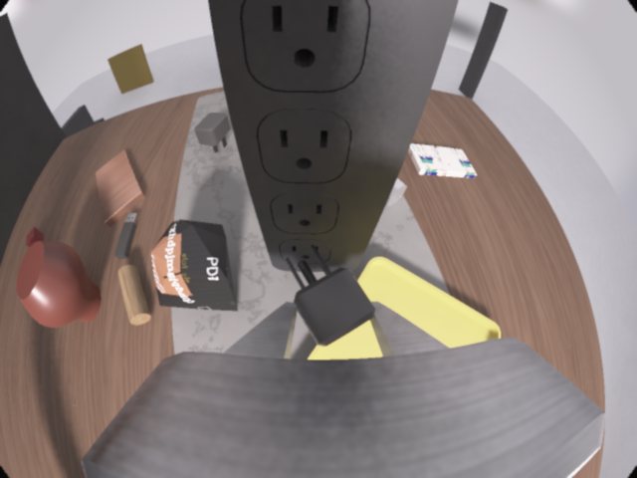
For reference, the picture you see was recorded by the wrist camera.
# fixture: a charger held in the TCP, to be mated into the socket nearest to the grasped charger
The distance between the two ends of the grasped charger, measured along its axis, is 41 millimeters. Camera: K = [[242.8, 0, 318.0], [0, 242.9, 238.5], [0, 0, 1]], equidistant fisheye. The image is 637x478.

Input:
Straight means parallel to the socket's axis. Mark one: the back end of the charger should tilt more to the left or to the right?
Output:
left
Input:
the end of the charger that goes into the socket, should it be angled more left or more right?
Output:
right
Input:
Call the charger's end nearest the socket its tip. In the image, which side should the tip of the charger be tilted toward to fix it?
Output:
Right
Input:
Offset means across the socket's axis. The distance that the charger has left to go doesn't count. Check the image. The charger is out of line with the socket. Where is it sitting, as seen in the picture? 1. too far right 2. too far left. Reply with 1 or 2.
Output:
2
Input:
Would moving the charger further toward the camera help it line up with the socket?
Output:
Yes
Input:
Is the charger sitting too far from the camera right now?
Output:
Yes
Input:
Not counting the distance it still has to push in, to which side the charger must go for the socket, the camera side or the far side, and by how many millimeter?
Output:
To the camera side, 13.1 mm.
